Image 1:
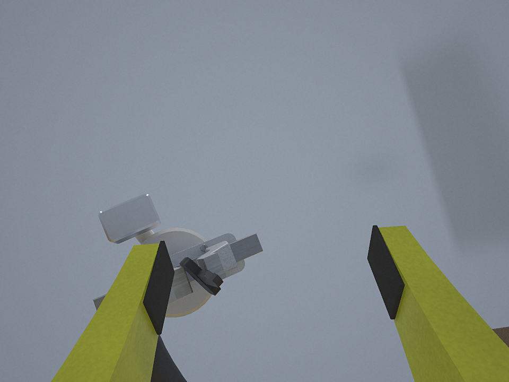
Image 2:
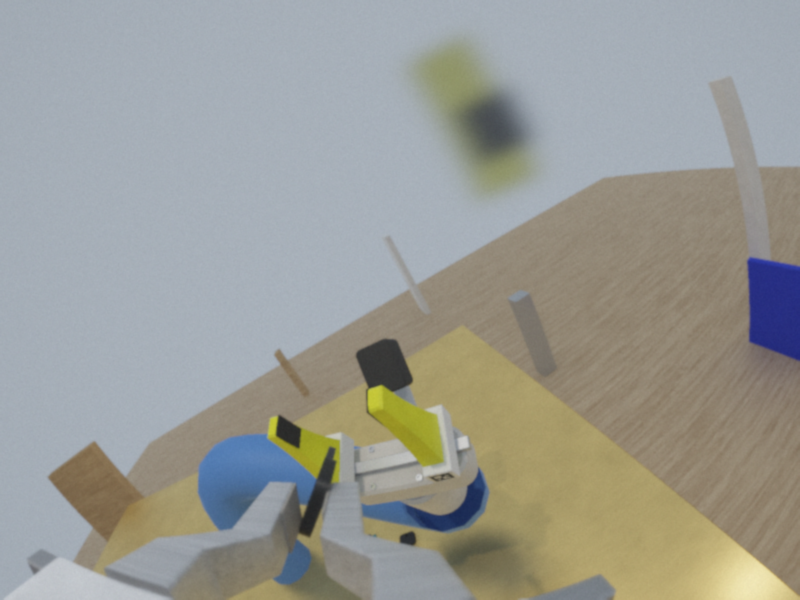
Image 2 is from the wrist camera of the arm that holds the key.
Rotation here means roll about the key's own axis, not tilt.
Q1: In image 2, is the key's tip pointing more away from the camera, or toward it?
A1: Away
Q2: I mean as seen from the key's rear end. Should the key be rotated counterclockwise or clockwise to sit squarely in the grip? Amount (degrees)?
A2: Counterclockwise, 25°
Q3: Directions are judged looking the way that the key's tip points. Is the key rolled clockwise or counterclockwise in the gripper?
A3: Clockwise
